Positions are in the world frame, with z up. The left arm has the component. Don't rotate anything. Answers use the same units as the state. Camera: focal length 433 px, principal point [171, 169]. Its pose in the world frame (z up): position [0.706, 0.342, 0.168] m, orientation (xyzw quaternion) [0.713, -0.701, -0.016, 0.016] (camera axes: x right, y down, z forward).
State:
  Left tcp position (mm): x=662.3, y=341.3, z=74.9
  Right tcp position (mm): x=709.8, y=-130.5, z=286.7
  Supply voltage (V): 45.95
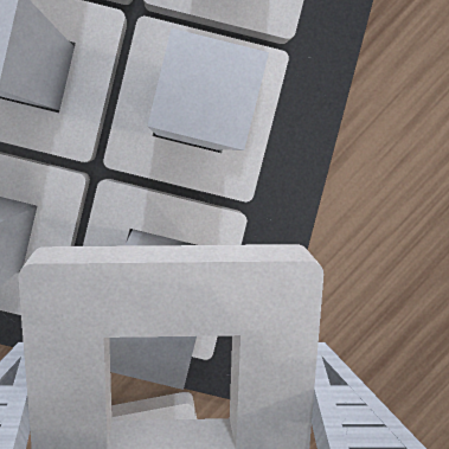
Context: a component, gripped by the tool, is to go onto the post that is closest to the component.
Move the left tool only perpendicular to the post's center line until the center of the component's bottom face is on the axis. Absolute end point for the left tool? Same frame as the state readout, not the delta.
x=664.5, y=347.1, z=74.9

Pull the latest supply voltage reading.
45.95 V

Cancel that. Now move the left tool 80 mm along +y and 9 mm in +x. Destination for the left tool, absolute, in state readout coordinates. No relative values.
x=671.3, y=421.3, z=74.9
